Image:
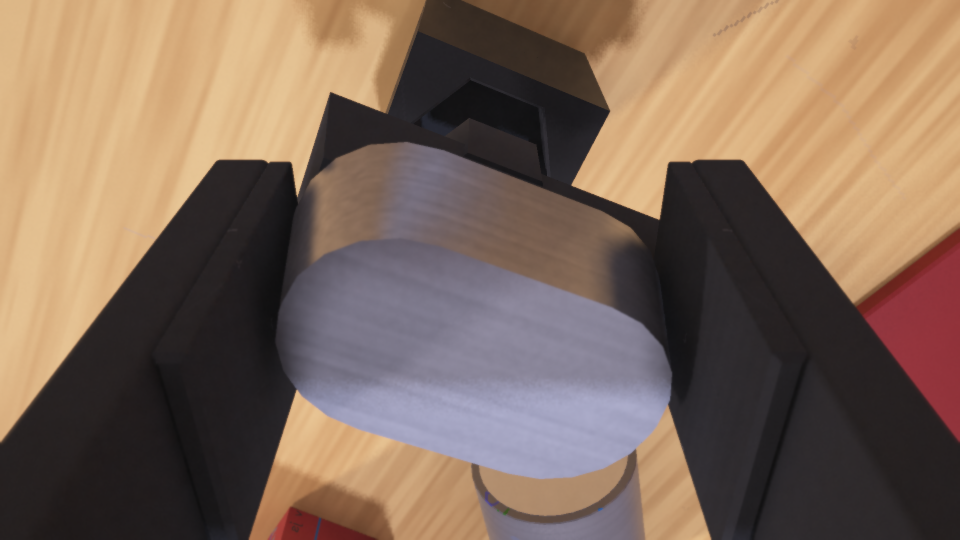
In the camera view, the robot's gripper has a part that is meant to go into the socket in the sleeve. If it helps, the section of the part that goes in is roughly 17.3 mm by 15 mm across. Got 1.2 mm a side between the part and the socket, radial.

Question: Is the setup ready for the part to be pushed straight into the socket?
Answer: Yes. It's lined up and straight, so push it straight in.

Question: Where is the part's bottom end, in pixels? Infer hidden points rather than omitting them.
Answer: (478, 173)

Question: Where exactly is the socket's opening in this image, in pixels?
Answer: (480, 153)

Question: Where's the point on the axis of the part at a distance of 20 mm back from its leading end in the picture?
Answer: (478, 252)

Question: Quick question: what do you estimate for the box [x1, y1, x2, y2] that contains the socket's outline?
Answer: [412, 84, 547, 215]

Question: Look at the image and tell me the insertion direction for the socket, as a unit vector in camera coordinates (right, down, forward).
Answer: [0.00, -0.53, 0.85]

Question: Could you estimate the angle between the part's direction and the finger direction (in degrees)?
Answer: 0.2

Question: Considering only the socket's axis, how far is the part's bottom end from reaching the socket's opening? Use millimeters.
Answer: 6.9 mm

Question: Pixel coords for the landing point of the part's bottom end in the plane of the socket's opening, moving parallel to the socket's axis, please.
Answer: (479, 152)

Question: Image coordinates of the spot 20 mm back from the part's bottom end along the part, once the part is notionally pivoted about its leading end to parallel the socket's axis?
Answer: (478, 253)
